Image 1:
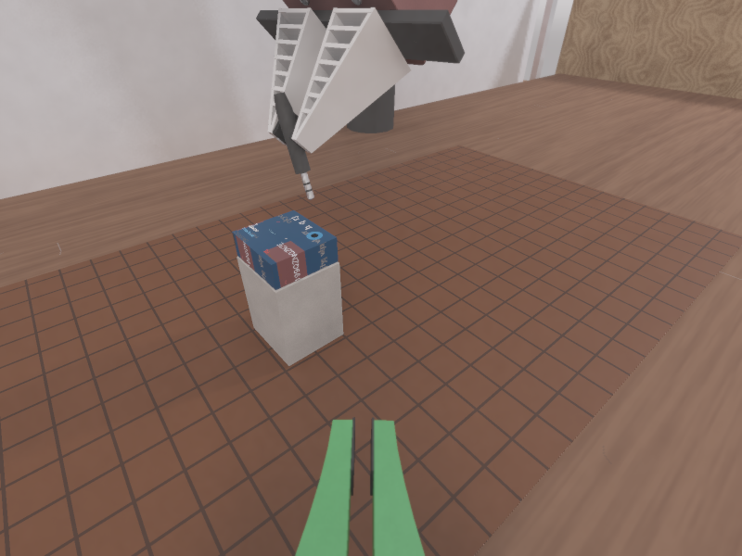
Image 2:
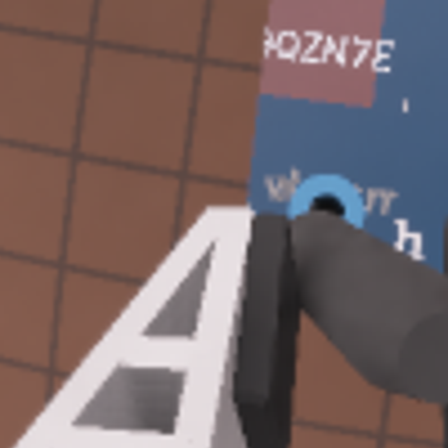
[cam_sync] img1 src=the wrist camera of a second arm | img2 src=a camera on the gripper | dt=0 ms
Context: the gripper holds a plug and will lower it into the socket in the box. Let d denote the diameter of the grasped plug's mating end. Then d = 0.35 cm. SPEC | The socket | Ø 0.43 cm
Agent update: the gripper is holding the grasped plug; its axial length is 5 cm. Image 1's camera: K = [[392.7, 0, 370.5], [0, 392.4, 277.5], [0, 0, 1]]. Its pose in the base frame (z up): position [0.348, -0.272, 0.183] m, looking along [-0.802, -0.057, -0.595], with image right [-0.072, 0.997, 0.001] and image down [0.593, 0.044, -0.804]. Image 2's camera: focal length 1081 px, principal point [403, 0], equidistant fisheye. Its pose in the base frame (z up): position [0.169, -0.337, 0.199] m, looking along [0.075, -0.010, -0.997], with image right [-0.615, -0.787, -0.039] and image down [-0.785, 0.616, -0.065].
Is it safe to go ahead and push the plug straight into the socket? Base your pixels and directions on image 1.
No. Swing the plug's rear end 12 degrees right and 13 degrees towards the camera, pivoting on its tip. Shift the plug 1.3 mm away from the camera. Then push it straight in.
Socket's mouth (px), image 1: [314, 235]
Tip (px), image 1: [311, 199]
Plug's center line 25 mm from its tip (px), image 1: [296, 149]
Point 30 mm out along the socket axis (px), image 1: [309, 183]
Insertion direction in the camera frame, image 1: [0.00, 0.80, 0.59]
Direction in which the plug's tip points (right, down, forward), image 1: [0.23, 0.88, 0.42]
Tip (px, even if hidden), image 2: [289, 234]
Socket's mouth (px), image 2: [326, 211]
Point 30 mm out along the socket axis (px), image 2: [290, 254]
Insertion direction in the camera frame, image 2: [0.04, 0.06, 1.00]
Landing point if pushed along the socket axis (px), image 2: [316, 205]
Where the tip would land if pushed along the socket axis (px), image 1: [315, 236]

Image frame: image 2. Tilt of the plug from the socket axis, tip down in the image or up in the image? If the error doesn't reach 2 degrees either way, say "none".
none
